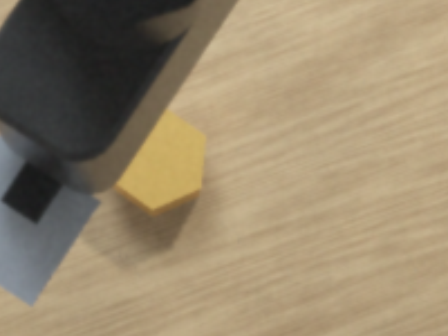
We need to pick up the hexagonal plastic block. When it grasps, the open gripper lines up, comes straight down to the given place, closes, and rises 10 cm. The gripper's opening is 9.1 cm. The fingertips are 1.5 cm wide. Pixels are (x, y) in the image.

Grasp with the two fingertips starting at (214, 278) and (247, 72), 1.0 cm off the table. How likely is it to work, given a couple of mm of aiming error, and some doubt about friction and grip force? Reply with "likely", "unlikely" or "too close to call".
unlikely
